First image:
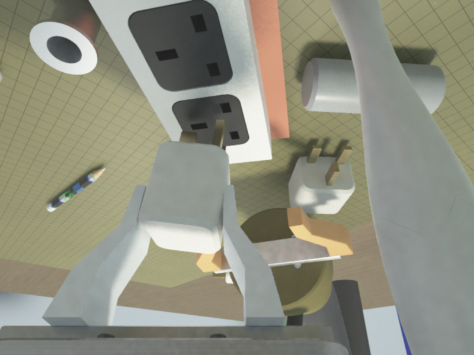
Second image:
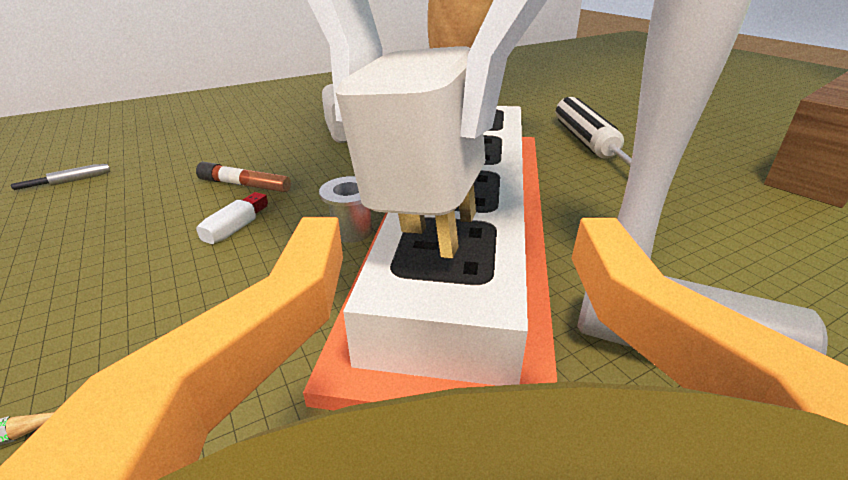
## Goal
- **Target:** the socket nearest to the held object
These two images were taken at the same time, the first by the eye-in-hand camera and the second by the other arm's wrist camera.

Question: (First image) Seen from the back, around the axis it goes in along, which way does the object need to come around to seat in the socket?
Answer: Counterclockwise

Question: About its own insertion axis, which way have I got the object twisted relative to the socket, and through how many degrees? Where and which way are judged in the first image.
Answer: Clockwise, through 11 degrees.

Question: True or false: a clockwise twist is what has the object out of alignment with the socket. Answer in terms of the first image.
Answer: True

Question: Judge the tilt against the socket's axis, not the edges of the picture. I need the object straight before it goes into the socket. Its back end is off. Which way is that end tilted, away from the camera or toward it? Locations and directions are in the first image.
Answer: Away from the camera.

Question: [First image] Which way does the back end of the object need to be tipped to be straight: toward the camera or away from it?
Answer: The back end needs to be tipped toward the camera.

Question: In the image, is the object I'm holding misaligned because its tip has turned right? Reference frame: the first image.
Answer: Yes

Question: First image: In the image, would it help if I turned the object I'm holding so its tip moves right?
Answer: No

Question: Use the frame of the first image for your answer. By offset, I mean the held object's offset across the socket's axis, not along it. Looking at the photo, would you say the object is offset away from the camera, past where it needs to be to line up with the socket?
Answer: Yes

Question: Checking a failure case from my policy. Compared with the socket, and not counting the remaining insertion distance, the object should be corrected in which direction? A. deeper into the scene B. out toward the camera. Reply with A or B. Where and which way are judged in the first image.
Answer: B

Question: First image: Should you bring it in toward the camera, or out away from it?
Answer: In toward the camera

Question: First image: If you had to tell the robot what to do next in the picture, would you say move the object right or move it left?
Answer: I'd say move it right.

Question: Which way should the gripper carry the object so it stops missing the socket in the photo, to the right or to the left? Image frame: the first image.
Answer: It should carry it to the right.
